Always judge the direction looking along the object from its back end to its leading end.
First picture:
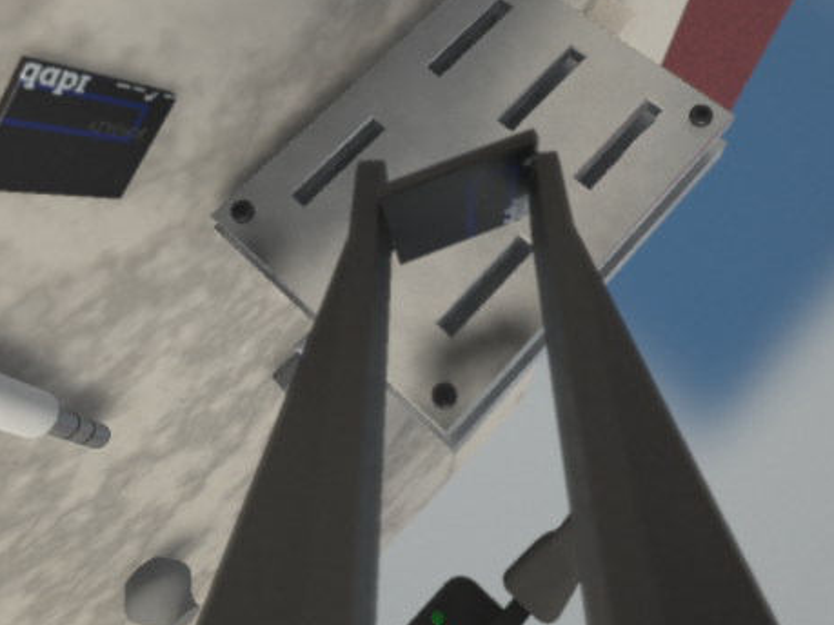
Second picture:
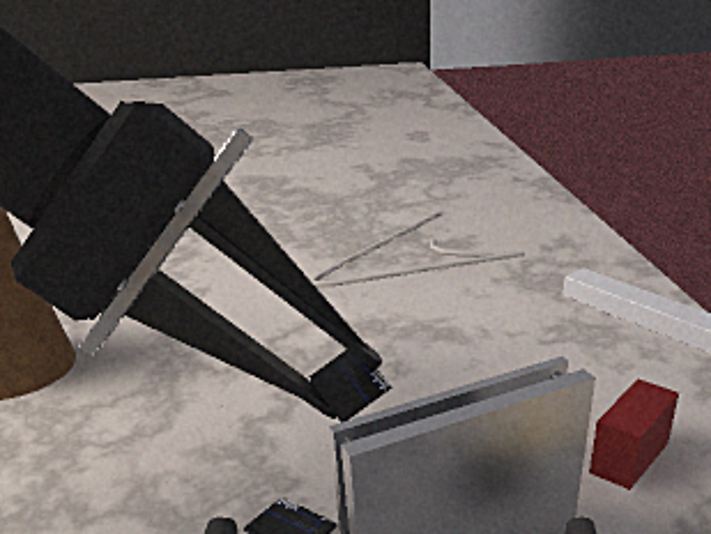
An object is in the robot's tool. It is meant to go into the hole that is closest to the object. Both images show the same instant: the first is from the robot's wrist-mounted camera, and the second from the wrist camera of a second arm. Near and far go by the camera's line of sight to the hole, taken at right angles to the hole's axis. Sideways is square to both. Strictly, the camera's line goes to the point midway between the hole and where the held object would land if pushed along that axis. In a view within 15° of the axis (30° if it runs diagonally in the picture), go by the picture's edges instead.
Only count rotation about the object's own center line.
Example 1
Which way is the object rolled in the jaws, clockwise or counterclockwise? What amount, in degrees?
Counterclockwise, 19°

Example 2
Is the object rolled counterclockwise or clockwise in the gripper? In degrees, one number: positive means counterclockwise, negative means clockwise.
+19
